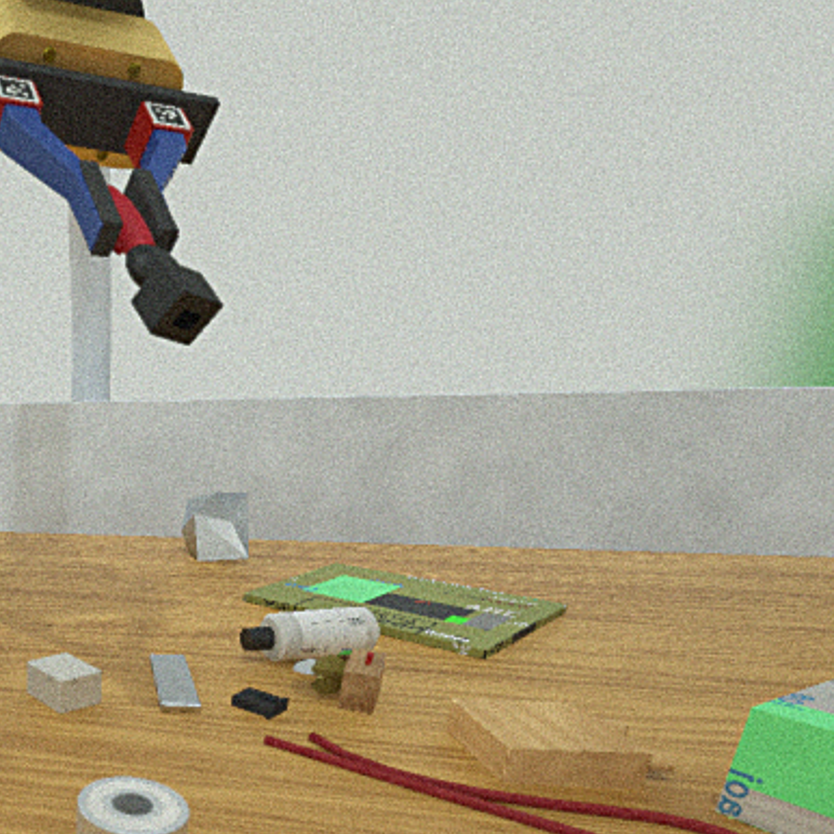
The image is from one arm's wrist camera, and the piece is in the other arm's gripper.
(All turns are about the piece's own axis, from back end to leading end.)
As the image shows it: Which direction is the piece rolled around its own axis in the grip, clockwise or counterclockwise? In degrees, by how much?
16° clockwise

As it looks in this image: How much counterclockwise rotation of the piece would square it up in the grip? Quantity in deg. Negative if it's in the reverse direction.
16

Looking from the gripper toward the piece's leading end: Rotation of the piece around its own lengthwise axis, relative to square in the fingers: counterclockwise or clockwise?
counterclockwise

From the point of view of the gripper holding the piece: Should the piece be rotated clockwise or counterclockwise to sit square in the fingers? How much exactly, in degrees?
16° clockwise
